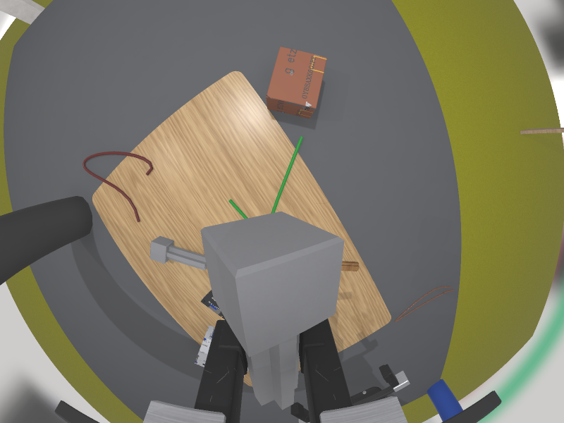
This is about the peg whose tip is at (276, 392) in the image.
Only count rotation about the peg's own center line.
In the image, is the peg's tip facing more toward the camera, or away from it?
Away
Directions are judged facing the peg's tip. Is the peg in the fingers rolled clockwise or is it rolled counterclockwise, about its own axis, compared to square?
Clockwise
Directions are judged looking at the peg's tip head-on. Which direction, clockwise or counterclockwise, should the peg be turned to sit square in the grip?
Counterclockwise
